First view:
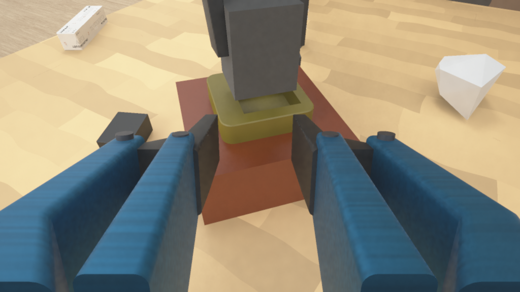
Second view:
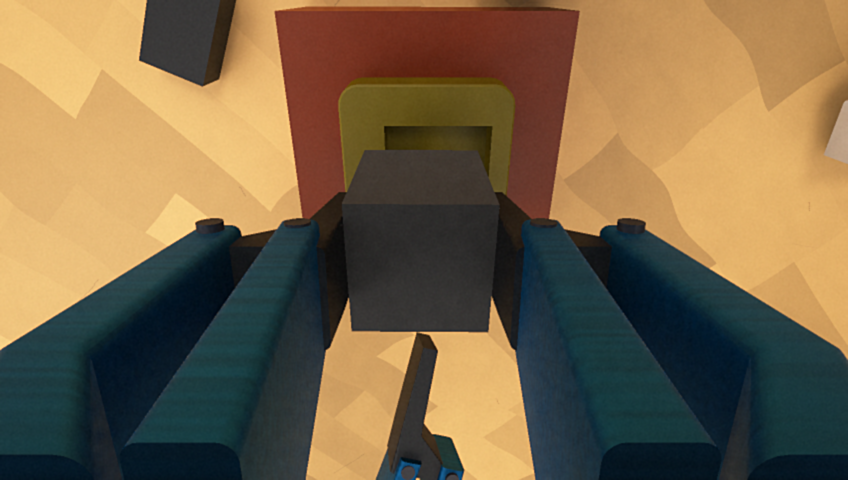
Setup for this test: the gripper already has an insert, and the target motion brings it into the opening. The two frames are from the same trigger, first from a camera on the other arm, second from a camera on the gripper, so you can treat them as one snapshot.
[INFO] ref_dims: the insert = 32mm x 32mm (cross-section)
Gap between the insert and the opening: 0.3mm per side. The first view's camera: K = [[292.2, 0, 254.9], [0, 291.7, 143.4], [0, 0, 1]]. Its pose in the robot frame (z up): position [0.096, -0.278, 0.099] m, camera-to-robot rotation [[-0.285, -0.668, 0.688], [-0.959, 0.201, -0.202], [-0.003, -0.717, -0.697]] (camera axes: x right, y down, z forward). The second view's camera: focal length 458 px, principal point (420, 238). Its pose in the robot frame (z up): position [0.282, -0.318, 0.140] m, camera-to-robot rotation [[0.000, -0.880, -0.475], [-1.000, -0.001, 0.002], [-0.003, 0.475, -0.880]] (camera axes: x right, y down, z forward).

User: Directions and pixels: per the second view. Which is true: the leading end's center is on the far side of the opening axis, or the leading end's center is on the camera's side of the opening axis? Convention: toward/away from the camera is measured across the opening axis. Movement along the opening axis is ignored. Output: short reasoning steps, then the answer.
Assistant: The second view: leading end at (420, 202), opening at (437, 177)
The first view: leading end at (257, 79), opening at (264, 91)
Let g be the gap along the axis, d the offset away from the second view's camera, and s the offset to the right in the second view
s ≈ -5.4 mm
In the second view it looks 7.0 mm out along the axis: 0.36 g + 0.93 d + 0.05 s = 7.0
In the first view it looks 6.3 mm out along the axis: 0.83 g - 0.52 d + 0.2 s = 6.3
Solving: g = 11.1 mm, d = 3.5 mm
Answer: far side

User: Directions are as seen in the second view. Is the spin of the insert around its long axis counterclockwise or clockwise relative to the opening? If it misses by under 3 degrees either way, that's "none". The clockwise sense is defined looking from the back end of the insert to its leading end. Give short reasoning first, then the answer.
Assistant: Across its leading end, its midline runs from (367, 202) to (474, 202)
Matched to the opening, that would run from (367, 202) to (474, 202)
So it's rolled about 0°
Answer: none

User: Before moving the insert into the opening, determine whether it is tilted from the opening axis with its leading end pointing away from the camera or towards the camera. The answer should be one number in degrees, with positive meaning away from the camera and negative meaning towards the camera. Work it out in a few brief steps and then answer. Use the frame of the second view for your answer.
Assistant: If it were straight, the insert would be seen about 24° from end-on
It's seen about 22° from end-on
Its back end leans 24 - 22 = 2° towards the camera, so its leading end points away from the camera
Answer: 2

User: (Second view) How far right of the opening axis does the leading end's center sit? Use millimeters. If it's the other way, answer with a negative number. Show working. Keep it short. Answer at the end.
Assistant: Leading end at (420, 202), opening at (437, 177)
Gap along the axis ≈ 11.2 mm
Pushed straight in, it lands at (420, 188)
Its miss has a component of 16.8 px left
Scale that way ≈ 3.14 px/mm
Offset = 16.8 / 3.14 = 5.4 mm
Answer: -5.4

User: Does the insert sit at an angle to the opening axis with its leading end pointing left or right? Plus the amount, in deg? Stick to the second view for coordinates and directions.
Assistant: 0 degrees
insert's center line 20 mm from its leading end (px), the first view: (256, 43)
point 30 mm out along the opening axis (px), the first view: (265, 42)
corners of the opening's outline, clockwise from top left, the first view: (230, 81), (280, 73), (301, 103), (243, 113)
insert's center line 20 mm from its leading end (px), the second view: (420, 231)
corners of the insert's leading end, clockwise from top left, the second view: (364, 149), (477, 150), (471, 250), (369, 249)
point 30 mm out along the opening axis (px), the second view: (440, 218)
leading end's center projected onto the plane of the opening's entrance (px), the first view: (257, 97)
